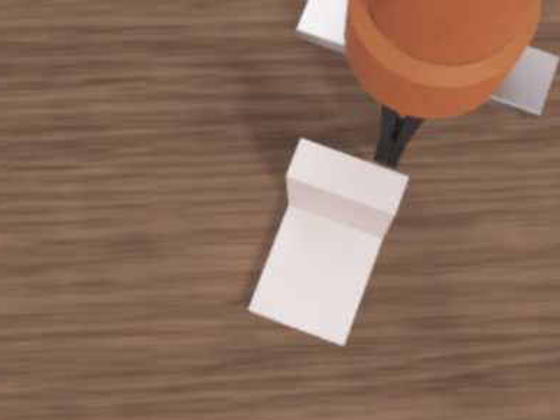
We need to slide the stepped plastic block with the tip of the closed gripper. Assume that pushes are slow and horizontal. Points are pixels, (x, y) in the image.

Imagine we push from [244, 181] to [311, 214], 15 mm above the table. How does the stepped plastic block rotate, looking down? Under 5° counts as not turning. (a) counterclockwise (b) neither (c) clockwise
b

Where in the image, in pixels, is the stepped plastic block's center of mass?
[334, 221]

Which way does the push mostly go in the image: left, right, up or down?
right
